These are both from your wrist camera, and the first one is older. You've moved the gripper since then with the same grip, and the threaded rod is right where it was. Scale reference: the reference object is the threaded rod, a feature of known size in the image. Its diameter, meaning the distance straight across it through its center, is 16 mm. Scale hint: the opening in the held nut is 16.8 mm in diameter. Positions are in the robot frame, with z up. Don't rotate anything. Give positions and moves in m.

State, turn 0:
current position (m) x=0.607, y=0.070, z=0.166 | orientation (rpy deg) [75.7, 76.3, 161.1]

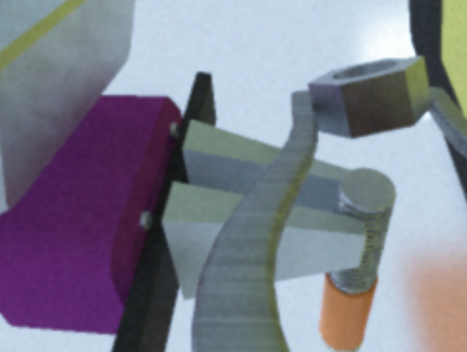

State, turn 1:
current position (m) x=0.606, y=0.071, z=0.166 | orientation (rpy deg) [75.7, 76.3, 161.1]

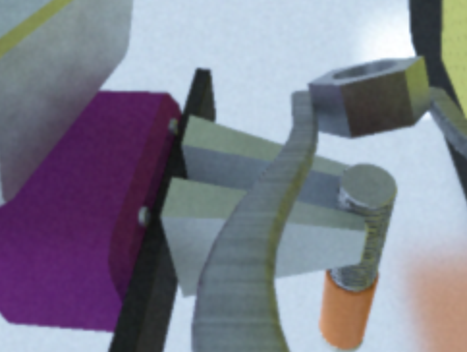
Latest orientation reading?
[75.7, 76.3, 161.1]
